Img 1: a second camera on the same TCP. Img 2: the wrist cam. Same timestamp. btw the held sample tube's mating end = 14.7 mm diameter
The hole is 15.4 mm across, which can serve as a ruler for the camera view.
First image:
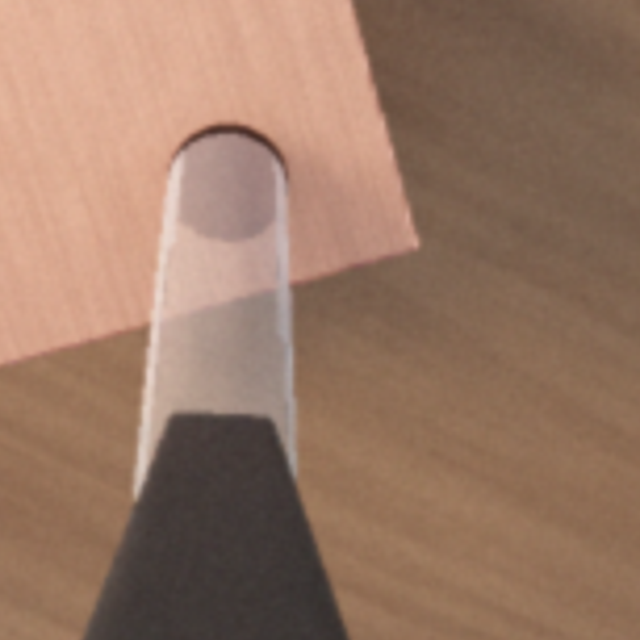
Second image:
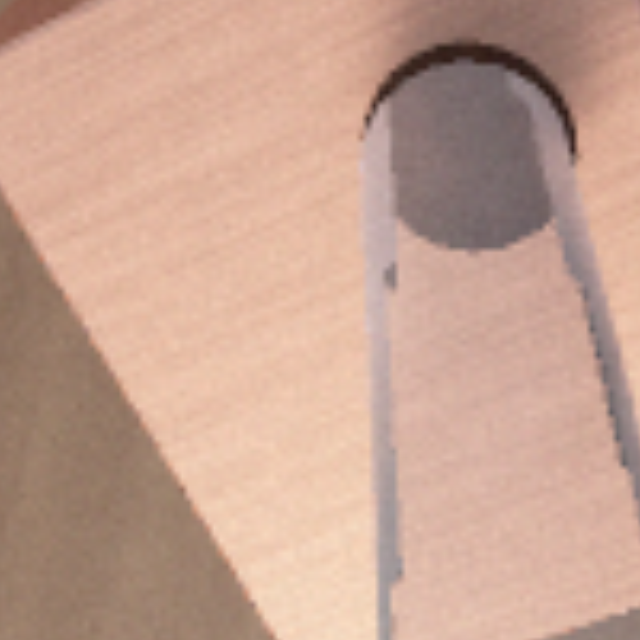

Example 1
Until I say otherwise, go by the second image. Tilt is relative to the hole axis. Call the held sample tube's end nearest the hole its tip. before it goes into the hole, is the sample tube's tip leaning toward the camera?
no
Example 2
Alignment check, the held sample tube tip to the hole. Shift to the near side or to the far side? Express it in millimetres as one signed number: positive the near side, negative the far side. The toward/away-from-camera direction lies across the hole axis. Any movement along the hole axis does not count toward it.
0.2
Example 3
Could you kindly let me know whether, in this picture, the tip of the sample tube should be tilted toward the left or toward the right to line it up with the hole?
The tip should be tilted toward the right.
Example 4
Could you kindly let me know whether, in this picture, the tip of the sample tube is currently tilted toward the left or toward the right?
The tip is tilted toward the left.
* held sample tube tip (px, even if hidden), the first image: (226, 184)
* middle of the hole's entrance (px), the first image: (228, 183)
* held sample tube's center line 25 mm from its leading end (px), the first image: (223, 281)
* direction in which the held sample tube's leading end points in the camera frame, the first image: [-0.02, -0.41, 0.91]
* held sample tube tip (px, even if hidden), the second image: (463, 159)
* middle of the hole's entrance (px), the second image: (469, 149)
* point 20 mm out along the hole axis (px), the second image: (421, 263)
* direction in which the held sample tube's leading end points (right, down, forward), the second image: [0.00, -0.55, 0.84]
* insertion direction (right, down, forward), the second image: [0.20, -0.55, 0.81]
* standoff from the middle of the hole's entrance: 1.5 mm
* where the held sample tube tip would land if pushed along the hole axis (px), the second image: (466, 152)
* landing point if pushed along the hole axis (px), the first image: (226, 181)
